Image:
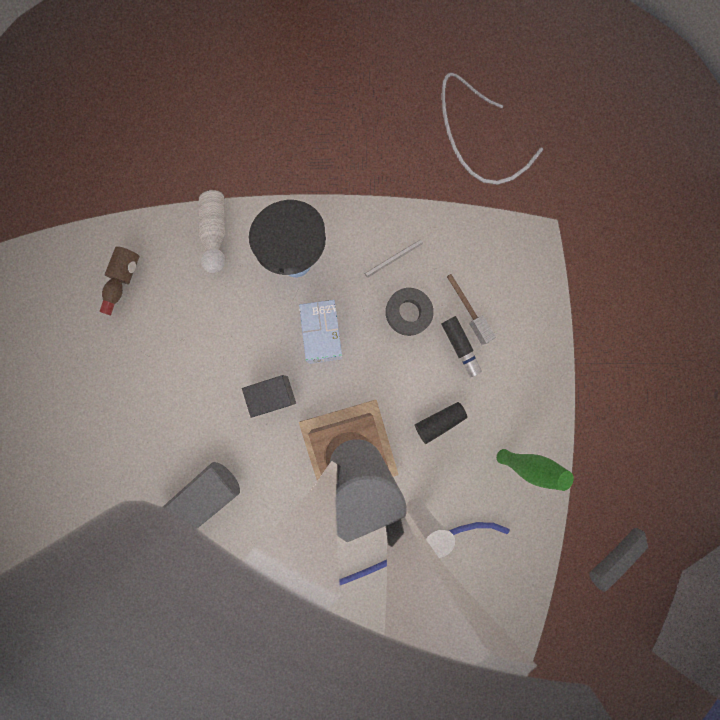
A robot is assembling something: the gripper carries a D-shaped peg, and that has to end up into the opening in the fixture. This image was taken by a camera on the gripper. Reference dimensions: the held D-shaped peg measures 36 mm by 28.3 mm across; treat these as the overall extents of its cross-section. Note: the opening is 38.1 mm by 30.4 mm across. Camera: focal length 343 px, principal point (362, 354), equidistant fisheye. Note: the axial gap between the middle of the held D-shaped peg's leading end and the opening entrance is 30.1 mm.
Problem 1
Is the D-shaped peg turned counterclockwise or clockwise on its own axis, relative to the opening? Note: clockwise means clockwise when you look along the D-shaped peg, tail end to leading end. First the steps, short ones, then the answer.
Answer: Across its leading end, its midline runs from (333, 474) to (378, 454)
Matched to the opening, that would run from (332, 471) to (379, 457)
So it's rolled about 9° counterclockwise
So: counterclockwise
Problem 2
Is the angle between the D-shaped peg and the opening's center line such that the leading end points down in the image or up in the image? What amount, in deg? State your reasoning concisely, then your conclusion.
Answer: Leading end at (356, 464)
50 mm back along its center line: (361, 489)
If it were straight, that would be at (360, 485)
The difference has a component of 4.8 px down in the image
At about 1.75 px/mm, that's 4.8 / 1.75 = 2.7 mm
Its tail end leans asin(2.7 / 50) = 3° that way, so its leading end points up in the image
So: 3° up
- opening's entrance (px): (350, 456)
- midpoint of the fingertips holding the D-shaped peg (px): (362, 489)
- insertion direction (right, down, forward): [-0.06, 0.10, 0.99]
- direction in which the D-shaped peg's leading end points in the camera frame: [-0.08, 0.04, 1.00]
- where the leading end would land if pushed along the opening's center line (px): (354, 455)
